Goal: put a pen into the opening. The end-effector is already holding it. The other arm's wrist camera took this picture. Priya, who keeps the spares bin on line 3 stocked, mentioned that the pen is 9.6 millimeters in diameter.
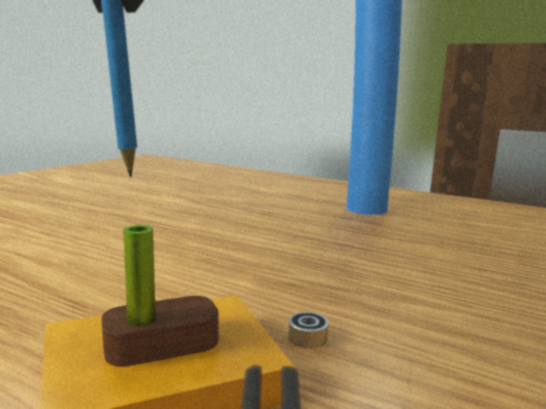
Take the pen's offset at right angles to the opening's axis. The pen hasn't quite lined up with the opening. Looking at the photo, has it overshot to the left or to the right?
It has overshot to the left.
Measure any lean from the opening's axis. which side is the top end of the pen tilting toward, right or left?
left
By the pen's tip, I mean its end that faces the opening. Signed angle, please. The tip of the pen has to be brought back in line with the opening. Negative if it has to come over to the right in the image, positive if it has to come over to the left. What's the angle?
4°
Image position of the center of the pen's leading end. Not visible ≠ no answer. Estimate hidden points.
(130, 177)
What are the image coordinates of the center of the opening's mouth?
(138, 229)
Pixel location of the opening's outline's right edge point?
(147, 228)
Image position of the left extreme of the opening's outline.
(128, 229)
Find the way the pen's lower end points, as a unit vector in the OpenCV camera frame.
[0.04, 0.97, 0.22]
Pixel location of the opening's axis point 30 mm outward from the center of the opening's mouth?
(136, 173)
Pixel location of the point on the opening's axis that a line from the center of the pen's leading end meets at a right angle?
(136, 175)
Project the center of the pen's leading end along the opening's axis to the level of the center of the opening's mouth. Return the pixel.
(132, 231)
